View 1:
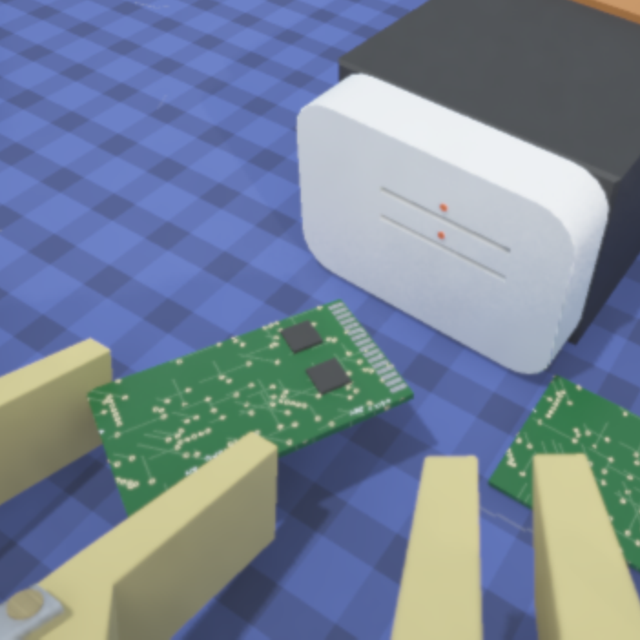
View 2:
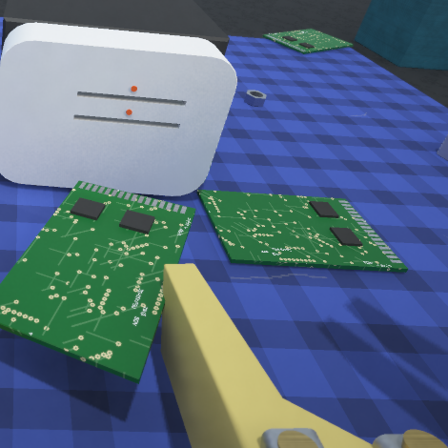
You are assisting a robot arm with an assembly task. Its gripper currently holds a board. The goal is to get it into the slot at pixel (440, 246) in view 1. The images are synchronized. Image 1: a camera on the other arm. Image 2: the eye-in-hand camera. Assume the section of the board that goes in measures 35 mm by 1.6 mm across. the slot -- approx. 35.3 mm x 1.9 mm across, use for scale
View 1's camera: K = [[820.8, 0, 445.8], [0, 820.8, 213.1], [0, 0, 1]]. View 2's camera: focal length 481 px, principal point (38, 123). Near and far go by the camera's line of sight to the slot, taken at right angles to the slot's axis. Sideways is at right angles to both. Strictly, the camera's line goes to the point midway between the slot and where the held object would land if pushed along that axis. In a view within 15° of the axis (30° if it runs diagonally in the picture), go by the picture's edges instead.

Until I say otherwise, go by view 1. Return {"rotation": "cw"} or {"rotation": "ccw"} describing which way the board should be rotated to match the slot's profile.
{"rotation": "cw"}
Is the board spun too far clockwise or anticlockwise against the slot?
anticlockwise
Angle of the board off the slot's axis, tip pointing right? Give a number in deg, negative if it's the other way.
24
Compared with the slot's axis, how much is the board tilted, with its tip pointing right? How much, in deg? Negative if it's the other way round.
24
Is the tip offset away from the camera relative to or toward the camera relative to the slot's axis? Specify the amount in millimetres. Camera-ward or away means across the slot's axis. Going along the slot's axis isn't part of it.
9.1 mm away
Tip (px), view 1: (375, 345)
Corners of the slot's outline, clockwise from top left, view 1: (379, 213), (506, 276), (505, 282), (379, 218)
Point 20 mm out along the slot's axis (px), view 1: (390, 297)
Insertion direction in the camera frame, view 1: [0.54, -0.53, 0.65]
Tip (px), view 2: (134, 195)
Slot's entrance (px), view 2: (126, 121)
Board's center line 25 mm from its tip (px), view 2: (106, 246)
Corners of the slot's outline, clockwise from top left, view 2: (74, 114), (180, 123), (178, 128), (73, 119)
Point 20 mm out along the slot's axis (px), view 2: (136, 155)
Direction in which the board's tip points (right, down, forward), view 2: [0.44, -0.39, 0.81]
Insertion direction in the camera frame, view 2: [0.01, -0.50, 0.87]
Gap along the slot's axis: 25.8 mm
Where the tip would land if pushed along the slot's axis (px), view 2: (122, 148)
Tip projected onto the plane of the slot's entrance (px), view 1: (439, 277)
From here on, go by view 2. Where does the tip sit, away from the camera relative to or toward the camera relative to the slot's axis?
Away
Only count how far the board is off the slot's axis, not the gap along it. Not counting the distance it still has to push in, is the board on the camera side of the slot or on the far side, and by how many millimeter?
On the far side, 9.7 mm.
